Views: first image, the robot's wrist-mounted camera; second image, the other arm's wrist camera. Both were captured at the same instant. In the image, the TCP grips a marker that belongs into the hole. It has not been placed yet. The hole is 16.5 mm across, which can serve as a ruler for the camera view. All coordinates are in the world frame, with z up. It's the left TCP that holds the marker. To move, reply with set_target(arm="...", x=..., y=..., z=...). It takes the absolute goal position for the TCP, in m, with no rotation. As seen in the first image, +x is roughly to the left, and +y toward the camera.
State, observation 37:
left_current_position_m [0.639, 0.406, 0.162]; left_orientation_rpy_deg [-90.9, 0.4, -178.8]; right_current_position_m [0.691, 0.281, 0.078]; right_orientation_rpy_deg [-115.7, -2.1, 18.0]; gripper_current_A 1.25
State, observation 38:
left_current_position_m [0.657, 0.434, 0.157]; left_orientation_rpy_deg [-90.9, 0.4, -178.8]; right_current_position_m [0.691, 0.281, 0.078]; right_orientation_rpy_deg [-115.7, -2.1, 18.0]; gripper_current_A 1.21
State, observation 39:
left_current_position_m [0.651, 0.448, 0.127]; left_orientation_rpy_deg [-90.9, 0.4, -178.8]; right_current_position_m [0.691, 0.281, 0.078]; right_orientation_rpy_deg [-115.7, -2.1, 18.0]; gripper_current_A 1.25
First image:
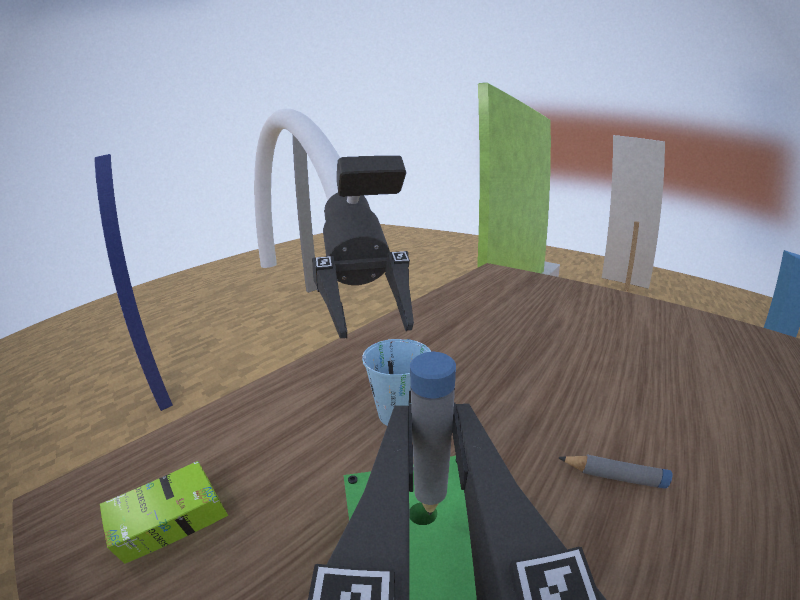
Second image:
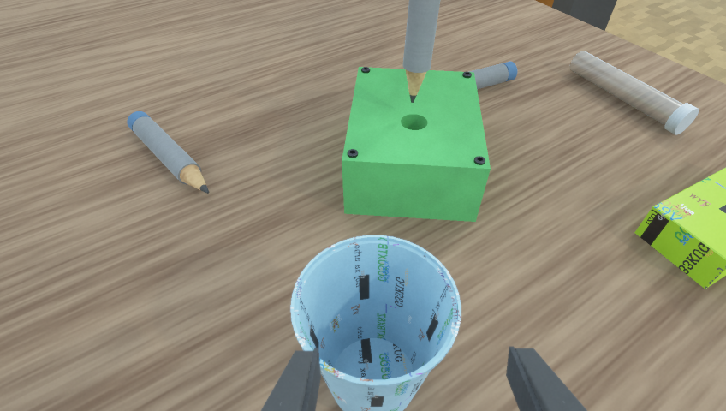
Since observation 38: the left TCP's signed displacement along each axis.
[-0.006, 0.014, -0.030]
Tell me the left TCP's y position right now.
0.448 m
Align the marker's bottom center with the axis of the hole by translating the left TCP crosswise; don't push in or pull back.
set_target(arm="left", x=0.655, y=0.442, z=0.127)
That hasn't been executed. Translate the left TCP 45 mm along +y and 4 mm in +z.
set_target(arm="left", x=0.651, y=0.493, z=0.131)
